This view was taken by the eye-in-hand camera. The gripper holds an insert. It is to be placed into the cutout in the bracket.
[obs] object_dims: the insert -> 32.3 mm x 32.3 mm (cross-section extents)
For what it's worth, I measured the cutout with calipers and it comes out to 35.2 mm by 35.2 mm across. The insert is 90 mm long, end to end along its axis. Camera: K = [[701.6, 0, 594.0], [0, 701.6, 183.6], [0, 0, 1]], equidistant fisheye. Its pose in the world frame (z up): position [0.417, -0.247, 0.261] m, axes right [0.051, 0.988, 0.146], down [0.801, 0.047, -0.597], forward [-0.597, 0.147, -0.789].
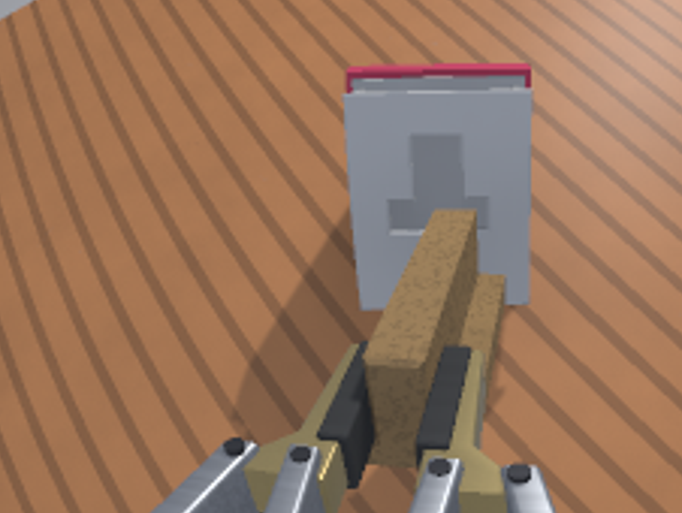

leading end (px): (458,252)
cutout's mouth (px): (437,185)
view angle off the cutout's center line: 20°
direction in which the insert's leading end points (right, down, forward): [-0.02, -0.34, 0.94]
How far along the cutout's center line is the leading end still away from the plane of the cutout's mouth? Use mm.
Hard to tell at this size: roughly 9 to 35 mm. A closer look would help.
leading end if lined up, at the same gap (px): (436,203)
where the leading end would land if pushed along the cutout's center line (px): (457,232)
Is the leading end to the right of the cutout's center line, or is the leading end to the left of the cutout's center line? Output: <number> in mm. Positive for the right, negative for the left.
6.8
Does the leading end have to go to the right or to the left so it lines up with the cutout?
left
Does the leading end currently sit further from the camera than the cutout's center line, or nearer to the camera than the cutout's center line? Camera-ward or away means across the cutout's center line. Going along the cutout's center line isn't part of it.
further
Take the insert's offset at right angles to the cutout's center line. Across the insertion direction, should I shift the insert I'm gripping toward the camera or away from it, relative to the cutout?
I should shift it toward the camera.
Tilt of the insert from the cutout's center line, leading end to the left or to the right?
right
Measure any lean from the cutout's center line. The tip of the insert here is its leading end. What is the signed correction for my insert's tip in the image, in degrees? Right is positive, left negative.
-10°
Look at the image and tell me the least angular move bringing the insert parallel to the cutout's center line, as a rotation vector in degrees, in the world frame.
[-6, 0, 8]
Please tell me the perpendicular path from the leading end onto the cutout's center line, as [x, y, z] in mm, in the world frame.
[-9.3, -7.3, 15.0]
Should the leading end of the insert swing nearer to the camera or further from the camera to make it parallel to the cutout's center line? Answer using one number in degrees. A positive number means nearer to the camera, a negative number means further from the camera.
0
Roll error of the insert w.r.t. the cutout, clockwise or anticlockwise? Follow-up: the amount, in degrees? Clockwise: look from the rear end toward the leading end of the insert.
anticlockwise, 1°
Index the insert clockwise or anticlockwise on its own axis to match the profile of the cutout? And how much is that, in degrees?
clockwise, 1°
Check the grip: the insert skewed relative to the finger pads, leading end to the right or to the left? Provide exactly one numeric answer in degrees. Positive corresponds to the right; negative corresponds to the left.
0
